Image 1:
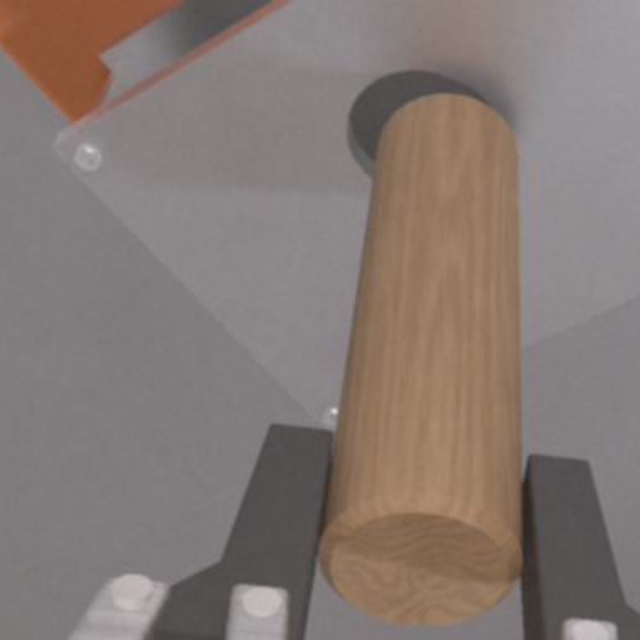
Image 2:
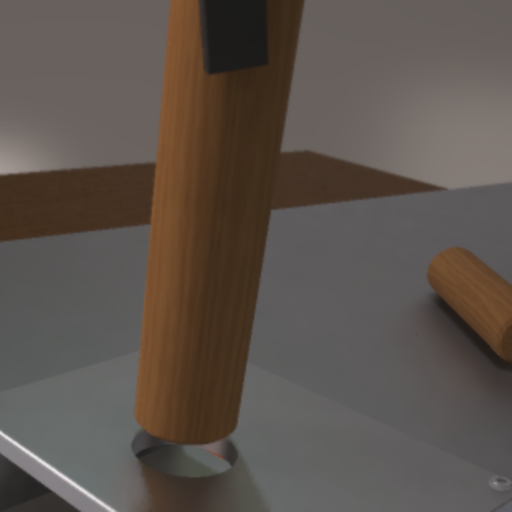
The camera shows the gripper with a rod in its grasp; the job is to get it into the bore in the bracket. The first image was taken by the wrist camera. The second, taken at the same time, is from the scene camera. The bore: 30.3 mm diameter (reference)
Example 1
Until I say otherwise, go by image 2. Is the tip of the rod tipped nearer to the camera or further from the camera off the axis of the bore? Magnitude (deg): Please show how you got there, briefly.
Tip at (184, 423)
50 mm back along its center line: (205, 252)
If it were straight, that would be at (205, 252)
The difference has a component of 0.0 px nearer to the camera
At about 1.12 px/mm, that's 0.0 / 1.12 = 0.0 mm
Its tail end leans asin(0.0 / 50) = 0° that way
=> 0 degrees
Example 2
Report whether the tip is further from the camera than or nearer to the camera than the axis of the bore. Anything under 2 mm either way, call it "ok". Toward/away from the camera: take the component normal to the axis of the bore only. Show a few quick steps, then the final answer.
Image 2: tip at (184, 423), bore at (184, 449)
Image 1: tip at (448, 152), bore at (417, 135)
Let g be the gap along the axis, d the offset away from image 2's camera, and s the offset to the right in image 2
s ≈ -0.8 mm
In image 2 it looks 7.4 mm out along the axis: 0.87 g + 0.49 d = 7.4
In image 1 it looks 6.8 mm across the axis (right is positive): 0.99 d - 0.17 s = 6.8
Solving: g = 4.7 mm, d = 6.7 mm
=> Further
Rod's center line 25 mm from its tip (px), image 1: (443, 219)
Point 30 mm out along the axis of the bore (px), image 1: (409, 215)
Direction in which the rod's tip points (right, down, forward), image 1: [0.00, -0.68, 0.73]
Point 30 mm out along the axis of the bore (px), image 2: (196, 351)
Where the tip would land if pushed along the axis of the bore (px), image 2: (183, 437)
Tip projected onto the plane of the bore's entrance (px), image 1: (449, 140)
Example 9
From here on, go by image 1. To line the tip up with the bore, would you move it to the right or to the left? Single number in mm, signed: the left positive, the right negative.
6.8
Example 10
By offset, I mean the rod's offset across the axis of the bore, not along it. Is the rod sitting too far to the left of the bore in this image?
No
